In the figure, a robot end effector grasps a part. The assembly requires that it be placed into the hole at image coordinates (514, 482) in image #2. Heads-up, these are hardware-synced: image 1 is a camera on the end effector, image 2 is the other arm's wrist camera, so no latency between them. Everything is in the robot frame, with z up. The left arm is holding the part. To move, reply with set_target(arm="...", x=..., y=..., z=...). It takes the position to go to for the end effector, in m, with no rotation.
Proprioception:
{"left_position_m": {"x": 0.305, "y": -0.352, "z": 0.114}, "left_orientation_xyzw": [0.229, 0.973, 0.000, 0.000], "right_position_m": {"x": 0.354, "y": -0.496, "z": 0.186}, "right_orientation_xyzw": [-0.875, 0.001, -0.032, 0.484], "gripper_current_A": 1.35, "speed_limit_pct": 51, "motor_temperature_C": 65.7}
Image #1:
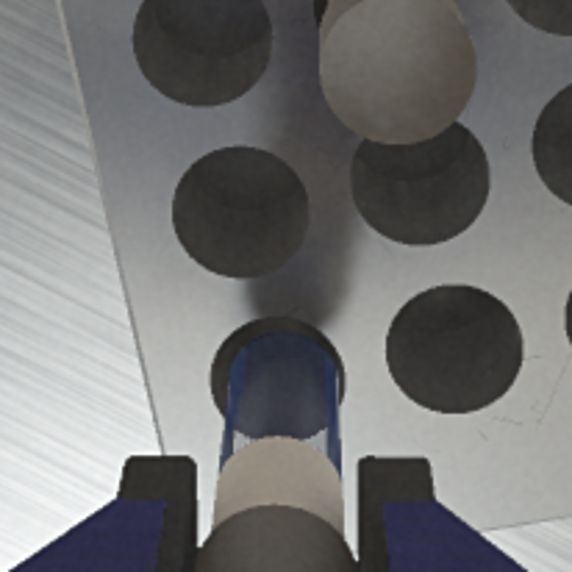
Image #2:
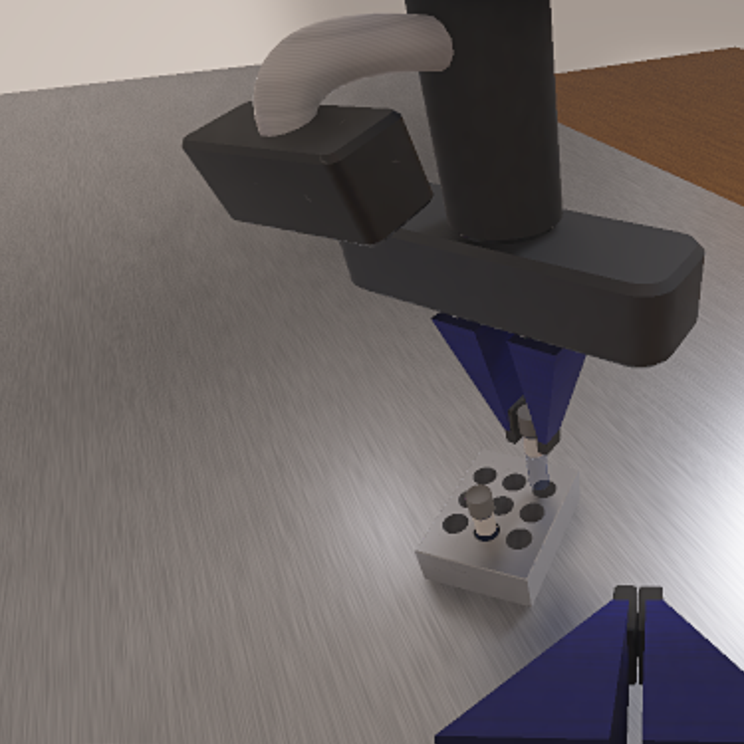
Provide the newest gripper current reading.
1.35 A

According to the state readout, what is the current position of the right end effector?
{"x": 0.354, "y": -0.496, "z": 0.186}

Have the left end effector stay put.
set_target(arm="left", x=0.305, y=-0.352, z=0.114)
